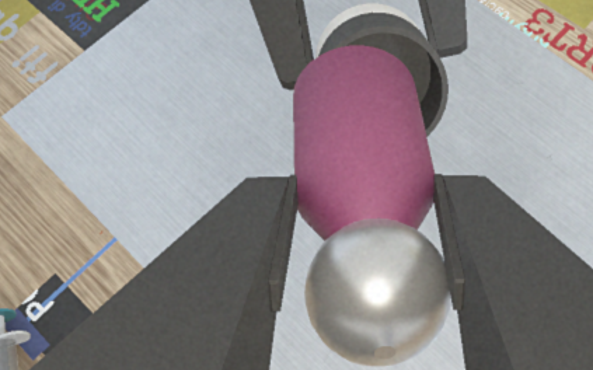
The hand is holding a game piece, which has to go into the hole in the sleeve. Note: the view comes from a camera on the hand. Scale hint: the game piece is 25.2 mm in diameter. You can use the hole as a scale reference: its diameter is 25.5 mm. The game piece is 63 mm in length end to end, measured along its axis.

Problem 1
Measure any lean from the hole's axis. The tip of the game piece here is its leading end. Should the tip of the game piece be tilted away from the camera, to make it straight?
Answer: Yes
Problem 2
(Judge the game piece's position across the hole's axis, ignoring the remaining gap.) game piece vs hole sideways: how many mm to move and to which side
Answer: 5.9 mm, right
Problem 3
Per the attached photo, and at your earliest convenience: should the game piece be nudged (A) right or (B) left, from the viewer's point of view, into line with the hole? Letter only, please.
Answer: A
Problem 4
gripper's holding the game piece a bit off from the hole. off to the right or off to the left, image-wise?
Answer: to the left
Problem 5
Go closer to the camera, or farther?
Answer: Farther.
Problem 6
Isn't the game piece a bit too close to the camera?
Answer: Yes
